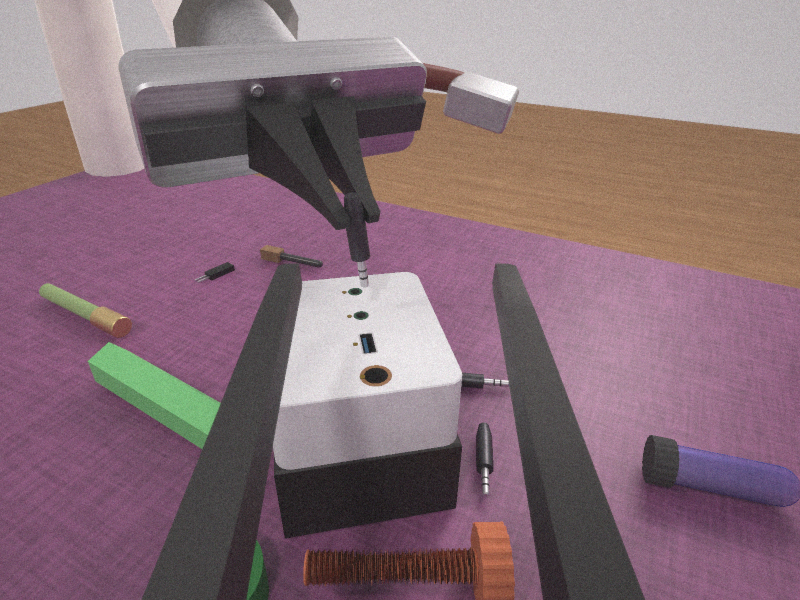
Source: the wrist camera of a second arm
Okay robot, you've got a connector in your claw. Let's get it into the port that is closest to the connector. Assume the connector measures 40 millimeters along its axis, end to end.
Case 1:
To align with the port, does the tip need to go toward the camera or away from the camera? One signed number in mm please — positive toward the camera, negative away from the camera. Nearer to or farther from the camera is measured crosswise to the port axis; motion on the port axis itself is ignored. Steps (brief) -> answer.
Tip at (365, 285), port at (361, 315)
Gap along the axis ≈ 14.0 mm
Pushed straight in, it lands at (365, 314)
Its miss has a component of 1.2 px away from the camera
Scale that way ≈ 1.33 px/mm
Offset = 1.2 / 1.33 = 0.9 mm
Final answer: 0.9
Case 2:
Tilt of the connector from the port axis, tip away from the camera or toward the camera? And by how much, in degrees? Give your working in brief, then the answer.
If it were straight, the connector would be seen about 59° from end-on
It's seen about 56° from end-on
Its top leans 59 - 56 = 3° toward the camera, so its tip points away from the camera
Final answer: Away, 3°
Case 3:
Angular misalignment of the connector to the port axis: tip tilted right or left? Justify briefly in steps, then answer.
Tip at (365, 285)
30 mm back along its center line: (355, 220)
If it were straight, that would be at (363, 218)
The difference has a component of 8.1 px left
At about 2.65 px/mm, that's 8.1 / 2.65 = 3.1 mm
Its top leans asin(3.1 / 30) = 6° that way, so its tip points right
Final answer: Right
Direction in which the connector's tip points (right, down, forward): [0.09, 0.82, 0.57]
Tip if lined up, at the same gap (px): (360, 287)
